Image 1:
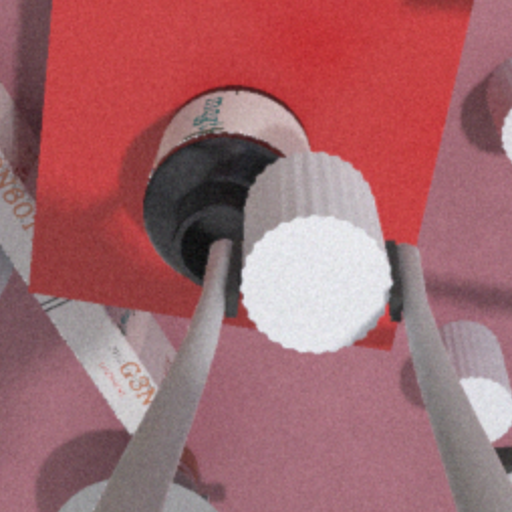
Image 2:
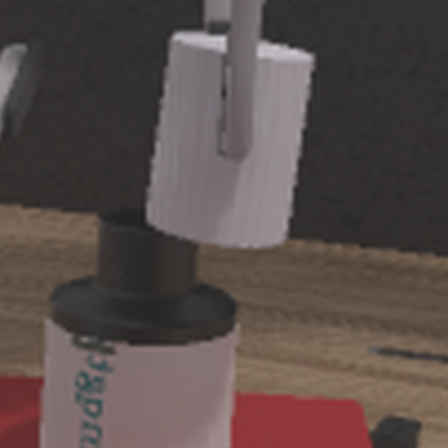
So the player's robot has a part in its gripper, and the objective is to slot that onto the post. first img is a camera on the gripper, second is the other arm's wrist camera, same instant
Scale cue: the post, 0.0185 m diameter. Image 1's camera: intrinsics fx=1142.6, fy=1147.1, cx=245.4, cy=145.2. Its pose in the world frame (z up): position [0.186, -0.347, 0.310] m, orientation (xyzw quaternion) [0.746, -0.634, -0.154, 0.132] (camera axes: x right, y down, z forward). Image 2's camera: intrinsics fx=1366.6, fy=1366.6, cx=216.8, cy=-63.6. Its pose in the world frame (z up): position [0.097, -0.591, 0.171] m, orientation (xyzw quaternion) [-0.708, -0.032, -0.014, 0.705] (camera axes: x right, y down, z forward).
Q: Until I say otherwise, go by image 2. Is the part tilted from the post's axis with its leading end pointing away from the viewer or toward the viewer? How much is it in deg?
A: 1.8° away
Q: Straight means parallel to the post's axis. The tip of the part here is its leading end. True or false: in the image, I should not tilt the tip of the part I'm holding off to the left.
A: True
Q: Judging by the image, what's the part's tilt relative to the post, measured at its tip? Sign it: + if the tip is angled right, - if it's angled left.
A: -4.7°
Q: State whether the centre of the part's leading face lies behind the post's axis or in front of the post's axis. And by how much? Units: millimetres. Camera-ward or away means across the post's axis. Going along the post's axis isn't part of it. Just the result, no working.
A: 15.8 mm in front
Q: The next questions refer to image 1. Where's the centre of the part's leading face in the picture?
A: x=310, y=212
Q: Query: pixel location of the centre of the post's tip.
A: x=219, y=249
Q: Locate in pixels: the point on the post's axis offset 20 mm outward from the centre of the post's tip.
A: x=210, y=304
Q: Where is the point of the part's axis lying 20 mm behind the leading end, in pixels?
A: x=313, y=257
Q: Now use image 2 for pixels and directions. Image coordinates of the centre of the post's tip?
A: x=149, y=219
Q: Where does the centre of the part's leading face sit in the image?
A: x=215, y=226
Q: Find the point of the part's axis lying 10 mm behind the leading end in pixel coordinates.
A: x=224, y=168
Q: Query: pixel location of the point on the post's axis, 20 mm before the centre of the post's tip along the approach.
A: x=156, y=108
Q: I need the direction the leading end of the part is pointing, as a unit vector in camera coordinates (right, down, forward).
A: [-0.15, 0.99, 0.04]
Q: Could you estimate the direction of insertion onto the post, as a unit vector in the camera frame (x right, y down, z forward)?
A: [-0.06, 1.00, 0.01]
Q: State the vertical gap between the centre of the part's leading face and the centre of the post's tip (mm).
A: 2.9
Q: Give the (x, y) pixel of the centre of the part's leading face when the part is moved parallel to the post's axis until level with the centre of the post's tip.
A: x=214, y=243
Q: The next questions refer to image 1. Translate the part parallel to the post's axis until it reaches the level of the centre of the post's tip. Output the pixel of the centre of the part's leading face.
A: x=310, y=205
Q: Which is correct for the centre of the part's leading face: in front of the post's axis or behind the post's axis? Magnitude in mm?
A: 11.2 mm in front
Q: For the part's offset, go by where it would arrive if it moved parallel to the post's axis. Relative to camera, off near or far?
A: Near
